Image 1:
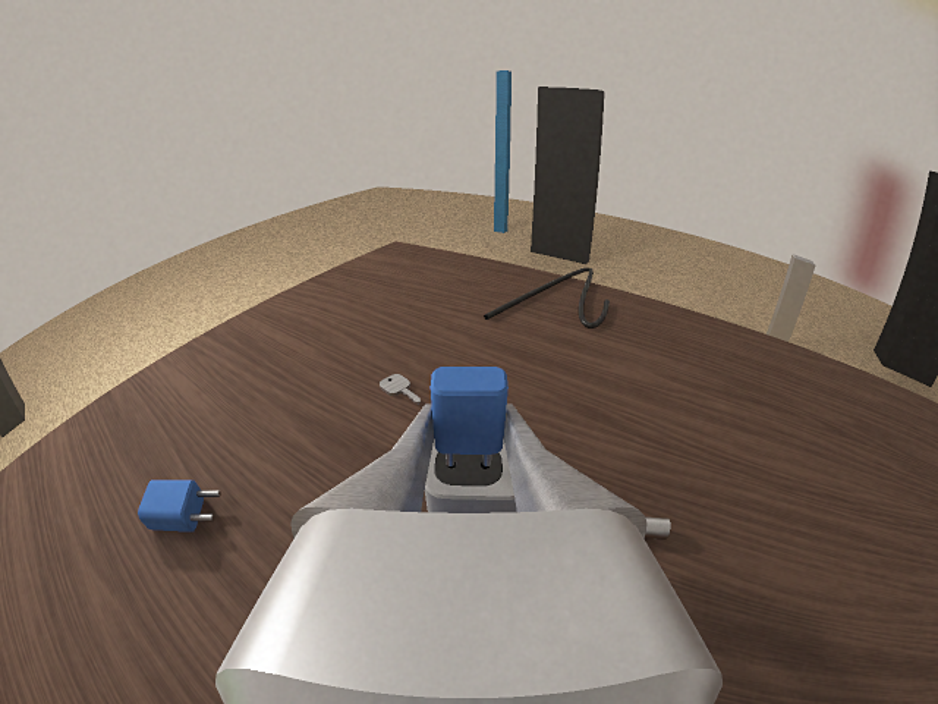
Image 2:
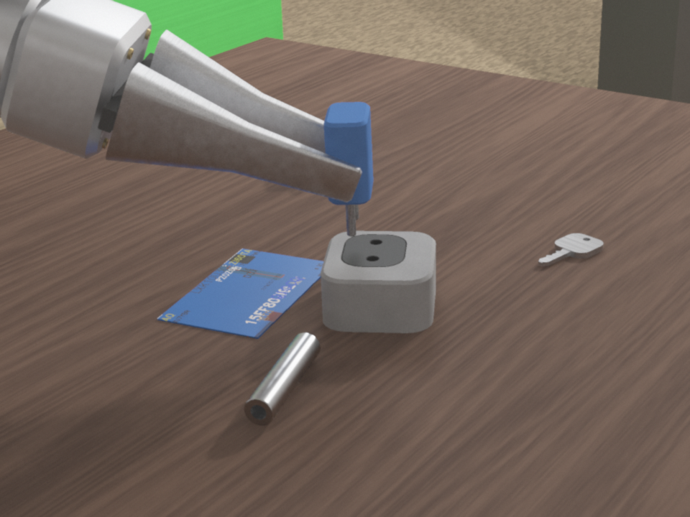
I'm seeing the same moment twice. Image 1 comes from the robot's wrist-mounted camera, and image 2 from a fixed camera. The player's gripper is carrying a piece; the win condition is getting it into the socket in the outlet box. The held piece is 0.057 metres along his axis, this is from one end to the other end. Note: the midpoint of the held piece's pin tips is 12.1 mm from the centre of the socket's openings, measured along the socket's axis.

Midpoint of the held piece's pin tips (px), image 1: [468, 463]
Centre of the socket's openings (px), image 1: [468, 464]
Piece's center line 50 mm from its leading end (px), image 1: [469, 390]
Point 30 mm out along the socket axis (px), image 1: [468, 426]
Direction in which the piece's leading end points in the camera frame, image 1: [-0.01, 0.83, 0.56]
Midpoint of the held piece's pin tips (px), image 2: [353, 226]
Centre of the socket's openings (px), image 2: [374, 250]
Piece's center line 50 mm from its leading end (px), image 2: [347, 126]
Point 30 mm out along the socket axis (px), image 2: [372, 191]
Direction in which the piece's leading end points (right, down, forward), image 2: [0.05, 0.90, 0.42]
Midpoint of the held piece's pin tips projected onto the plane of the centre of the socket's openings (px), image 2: [353, 250]
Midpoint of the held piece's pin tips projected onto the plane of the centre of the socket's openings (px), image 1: [468, 478]

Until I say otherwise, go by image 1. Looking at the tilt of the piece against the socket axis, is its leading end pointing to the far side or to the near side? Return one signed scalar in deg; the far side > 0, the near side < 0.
1

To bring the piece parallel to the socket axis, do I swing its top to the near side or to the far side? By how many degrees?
Far side, 1 degree
